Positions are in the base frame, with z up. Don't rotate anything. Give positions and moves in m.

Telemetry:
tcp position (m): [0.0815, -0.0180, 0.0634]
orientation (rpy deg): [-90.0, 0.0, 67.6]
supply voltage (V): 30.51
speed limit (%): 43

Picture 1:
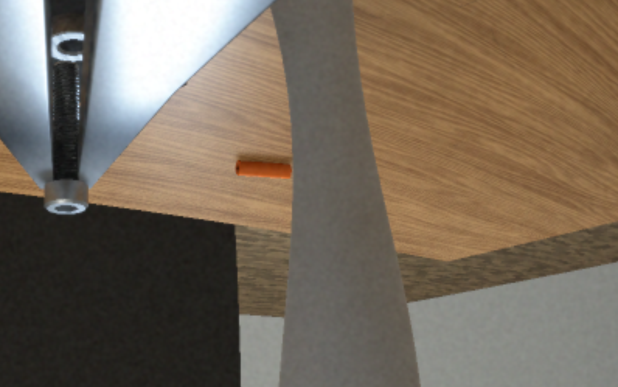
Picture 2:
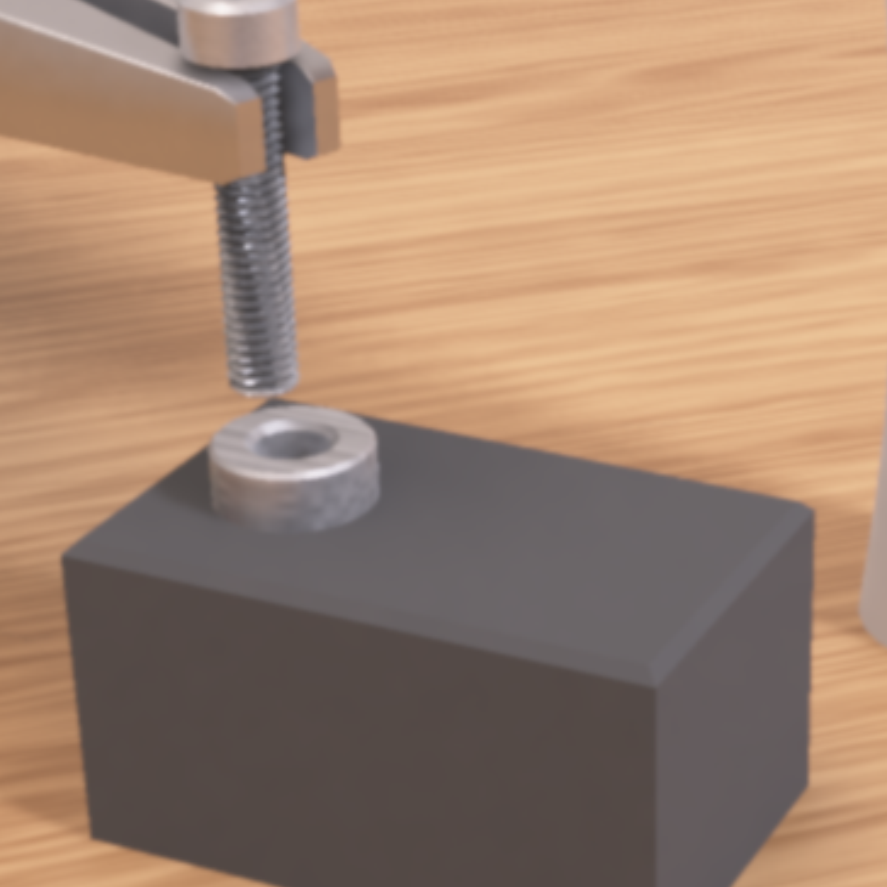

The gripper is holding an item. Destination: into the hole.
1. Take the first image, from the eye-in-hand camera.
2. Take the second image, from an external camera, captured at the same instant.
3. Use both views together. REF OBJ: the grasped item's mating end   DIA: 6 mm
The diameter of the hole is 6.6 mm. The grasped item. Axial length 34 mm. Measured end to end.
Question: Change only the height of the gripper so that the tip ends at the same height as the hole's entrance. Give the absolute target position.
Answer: [0.0815, -0.0180, 0.0580]

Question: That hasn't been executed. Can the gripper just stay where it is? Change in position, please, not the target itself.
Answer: [0.0000, 0.0000, 0.0000]
